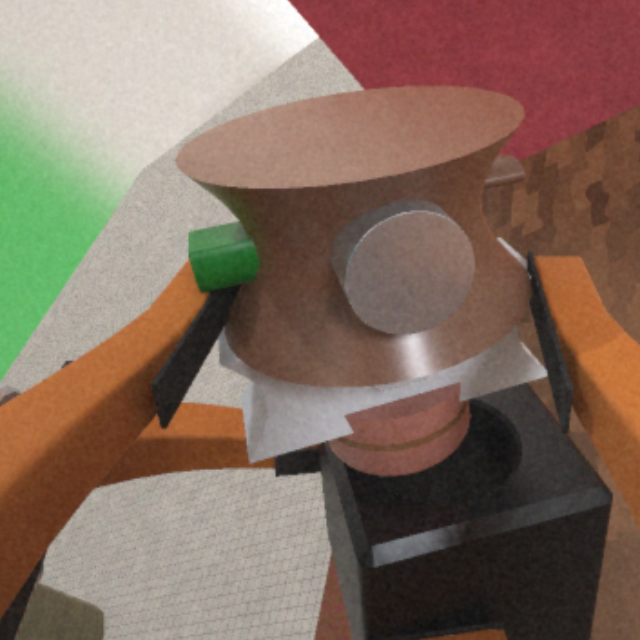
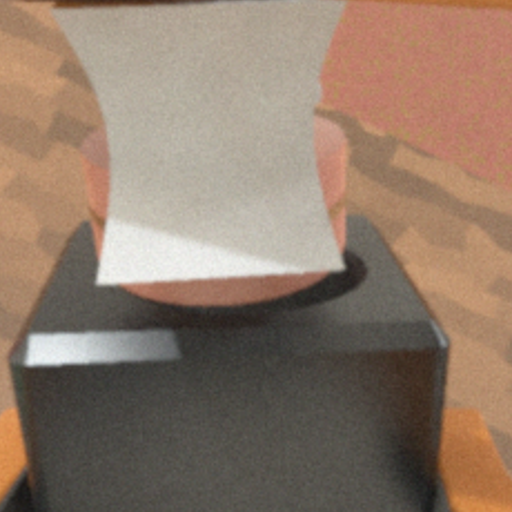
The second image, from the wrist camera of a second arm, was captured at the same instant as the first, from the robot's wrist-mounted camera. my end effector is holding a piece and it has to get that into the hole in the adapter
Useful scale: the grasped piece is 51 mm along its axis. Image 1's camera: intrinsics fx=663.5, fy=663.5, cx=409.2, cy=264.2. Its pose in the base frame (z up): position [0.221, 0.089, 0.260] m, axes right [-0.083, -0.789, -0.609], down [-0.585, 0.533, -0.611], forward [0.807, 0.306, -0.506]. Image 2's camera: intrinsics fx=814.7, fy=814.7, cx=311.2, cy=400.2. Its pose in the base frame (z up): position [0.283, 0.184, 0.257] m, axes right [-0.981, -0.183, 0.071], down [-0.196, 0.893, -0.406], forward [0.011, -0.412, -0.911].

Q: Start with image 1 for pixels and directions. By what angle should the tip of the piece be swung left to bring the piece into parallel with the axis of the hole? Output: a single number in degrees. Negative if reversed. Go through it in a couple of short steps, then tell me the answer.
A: Tip at (398, 425)
50 mm back along its center line: (352, 136)
If it were straight, that would be at (388, 134)
The difference has a component of 36.0 px left
At about 7.42 px/mm, that's 36.0 / 7.42 = 4.9 mm
Its back end leans asin(4.9 / 50) = 6° that way, so its tip points right
=> +6
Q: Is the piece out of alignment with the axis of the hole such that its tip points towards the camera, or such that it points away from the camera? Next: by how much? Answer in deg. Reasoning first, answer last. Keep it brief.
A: If it were straight, the piece would be seen about 50° from end-on
It's seen about 50° from end-on
Its back end leans 50 - 50 = 0°
=> 0°
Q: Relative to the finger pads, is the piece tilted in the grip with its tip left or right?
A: right
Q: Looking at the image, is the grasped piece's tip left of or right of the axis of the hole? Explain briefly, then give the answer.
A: Tip at (398, 425), hole at (441, 442)
Gap along the axis ≈ 3.8 mm
Pushed straight in, it lands at (399, 443)
Its miss has a component of 41.9 px left
Scale that way ≈ 5.85 px/mm
Offset = 41.9 / 5.85 = 7.2 mm
=> left
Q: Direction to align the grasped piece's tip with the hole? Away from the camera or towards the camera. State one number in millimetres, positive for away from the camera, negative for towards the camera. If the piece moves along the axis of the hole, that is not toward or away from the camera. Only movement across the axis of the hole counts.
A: 0.0
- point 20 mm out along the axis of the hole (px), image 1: (441, 344)
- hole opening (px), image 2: (243, 267)
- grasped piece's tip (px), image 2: (223, 253)
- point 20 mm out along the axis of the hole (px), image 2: (236, 72)
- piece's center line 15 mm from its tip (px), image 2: (211, 97)
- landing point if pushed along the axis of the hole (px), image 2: (225, 290)
